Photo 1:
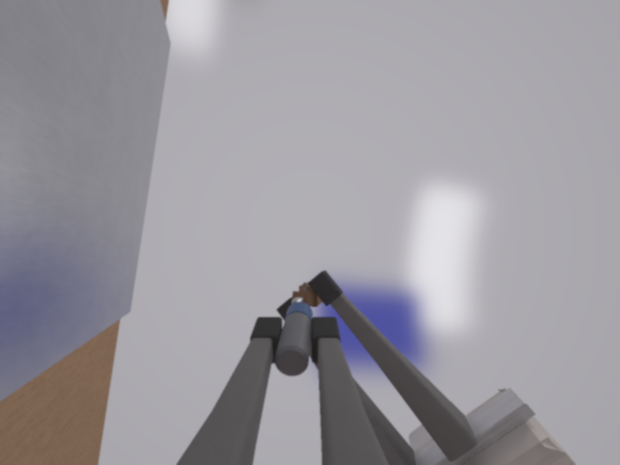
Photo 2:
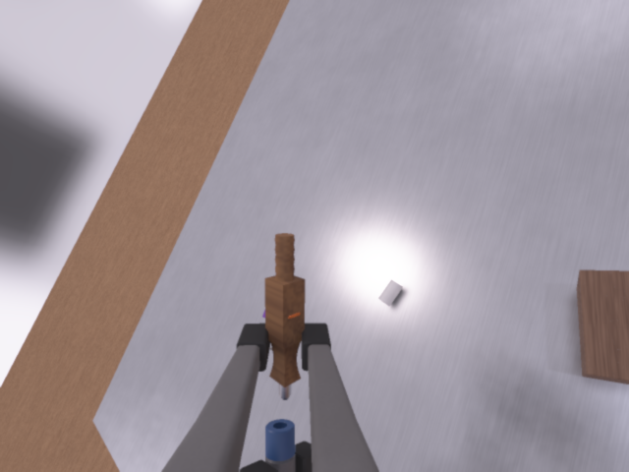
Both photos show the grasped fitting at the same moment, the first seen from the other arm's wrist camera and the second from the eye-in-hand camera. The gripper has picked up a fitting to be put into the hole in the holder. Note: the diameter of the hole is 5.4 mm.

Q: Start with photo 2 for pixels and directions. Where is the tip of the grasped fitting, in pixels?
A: (285, 397)
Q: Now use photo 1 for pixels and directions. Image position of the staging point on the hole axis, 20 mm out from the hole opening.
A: (303, 296)
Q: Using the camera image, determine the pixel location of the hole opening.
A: (299, 313)
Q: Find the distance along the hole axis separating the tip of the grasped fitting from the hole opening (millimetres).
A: 9
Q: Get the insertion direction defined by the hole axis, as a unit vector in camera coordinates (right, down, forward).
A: [-0.05, 0.18, -0.98]
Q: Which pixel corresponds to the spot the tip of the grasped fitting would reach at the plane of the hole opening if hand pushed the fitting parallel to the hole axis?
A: (293, 312)
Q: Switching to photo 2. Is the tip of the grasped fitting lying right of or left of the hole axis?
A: Right
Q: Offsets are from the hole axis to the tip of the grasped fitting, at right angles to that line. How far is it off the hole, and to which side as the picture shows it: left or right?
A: 2 mm to the right
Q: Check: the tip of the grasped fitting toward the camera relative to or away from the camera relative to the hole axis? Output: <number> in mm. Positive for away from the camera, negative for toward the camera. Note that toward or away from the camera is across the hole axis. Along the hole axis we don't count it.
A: 2
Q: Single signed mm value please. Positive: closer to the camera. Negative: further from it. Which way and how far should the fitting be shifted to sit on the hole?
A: 2
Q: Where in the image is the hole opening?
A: (280, 425)
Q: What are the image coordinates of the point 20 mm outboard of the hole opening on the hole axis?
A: (279, 370)
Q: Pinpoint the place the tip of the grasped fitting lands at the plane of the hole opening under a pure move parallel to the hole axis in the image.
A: (285, 422)
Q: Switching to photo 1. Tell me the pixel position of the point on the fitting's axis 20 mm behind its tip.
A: (305, 297)
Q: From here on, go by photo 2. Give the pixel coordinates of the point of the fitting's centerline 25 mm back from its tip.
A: (285, 338)
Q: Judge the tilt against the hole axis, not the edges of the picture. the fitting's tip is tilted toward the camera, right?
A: no
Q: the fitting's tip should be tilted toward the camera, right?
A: yes
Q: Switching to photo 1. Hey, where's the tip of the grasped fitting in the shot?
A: (295, 304)
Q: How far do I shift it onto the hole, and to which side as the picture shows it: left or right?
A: 3 mm to the right
